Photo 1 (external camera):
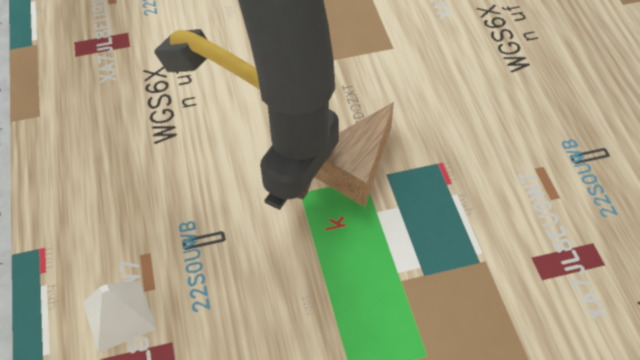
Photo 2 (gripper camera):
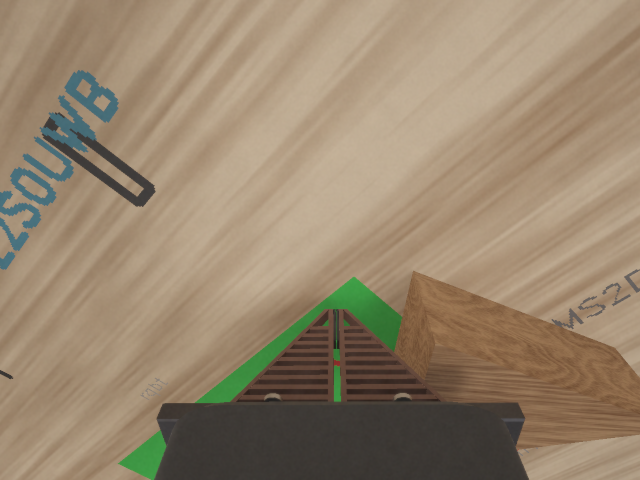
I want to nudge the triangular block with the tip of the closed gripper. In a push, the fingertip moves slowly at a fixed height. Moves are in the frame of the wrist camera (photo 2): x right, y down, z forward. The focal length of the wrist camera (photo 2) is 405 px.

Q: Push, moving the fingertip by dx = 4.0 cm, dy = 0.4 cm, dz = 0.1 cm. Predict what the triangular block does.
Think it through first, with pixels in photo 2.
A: The push goes from (336, 313) to (436, 322).
In photo 2, it goes mostly right.
The center of mass is at (486, 372). Projected to the push's height, it's at (479, 357).
The push's line passes above the center of mass.
Pushing right, above the center of mass, turns it clockwise.
Answer: It slides, and turns clockwise by about 25° (seen from above).
